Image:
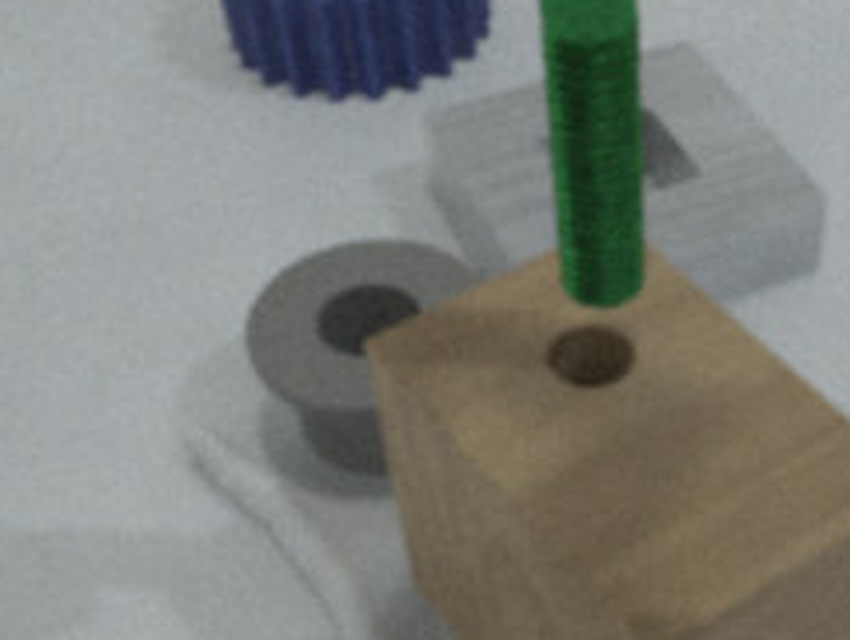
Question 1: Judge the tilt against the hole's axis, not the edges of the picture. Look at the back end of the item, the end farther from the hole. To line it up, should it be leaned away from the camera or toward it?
Away

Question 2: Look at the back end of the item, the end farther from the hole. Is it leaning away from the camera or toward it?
Toward it

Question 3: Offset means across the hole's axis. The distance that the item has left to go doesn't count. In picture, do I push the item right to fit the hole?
No

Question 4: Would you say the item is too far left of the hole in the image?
No

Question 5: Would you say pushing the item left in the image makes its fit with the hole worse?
No

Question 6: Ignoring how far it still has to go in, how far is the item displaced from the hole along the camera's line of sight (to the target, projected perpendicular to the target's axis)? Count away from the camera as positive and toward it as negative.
+2 mm

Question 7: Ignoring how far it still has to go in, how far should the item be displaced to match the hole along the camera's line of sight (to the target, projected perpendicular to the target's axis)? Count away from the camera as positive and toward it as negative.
-2 mm
